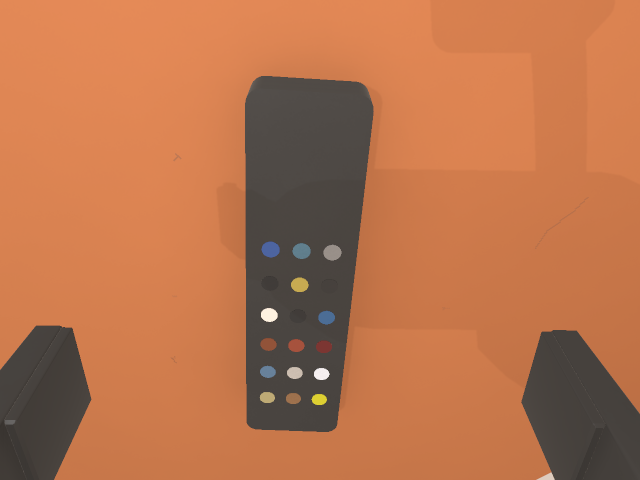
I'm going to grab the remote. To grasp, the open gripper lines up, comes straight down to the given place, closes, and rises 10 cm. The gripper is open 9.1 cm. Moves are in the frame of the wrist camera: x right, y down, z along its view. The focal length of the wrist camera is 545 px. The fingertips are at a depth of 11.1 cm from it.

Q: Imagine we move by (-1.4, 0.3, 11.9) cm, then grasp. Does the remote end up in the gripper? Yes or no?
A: Yes
